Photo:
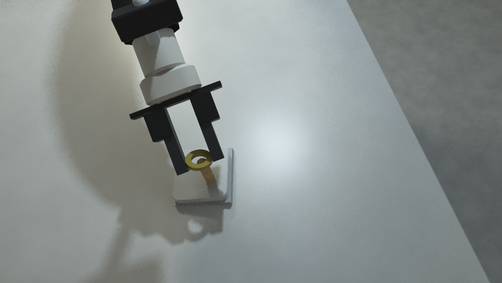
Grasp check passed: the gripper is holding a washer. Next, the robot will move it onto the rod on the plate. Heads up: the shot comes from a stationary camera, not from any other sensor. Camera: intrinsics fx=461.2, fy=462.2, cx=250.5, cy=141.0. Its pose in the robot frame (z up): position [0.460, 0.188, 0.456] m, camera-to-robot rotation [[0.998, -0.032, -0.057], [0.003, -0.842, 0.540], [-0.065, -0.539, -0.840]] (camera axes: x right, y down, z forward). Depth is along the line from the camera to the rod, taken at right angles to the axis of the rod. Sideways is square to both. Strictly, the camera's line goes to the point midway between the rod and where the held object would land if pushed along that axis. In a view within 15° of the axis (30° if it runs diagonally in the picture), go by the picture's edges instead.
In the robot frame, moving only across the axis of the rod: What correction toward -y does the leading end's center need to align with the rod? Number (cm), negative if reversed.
-0.4

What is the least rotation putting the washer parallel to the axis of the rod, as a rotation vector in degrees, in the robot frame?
[17, -7, 2]

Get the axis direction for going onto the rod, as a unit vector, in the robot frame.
[0.10, 0.00, -0.99]

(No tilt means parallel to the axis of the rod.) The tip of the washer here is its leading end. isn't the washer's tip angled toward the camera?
yes

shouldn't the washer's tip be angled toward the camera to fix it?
no

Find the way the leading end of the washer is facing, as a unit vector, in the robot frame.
[-0.02, -0.29, -0.96]

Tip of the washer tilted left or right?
Left
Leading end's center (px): [199, 161]
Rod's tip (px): [201, 161]
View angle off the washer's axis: 48°
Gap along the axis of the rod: 0.6 cm
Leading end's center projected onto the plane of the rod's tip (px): [200, 164]
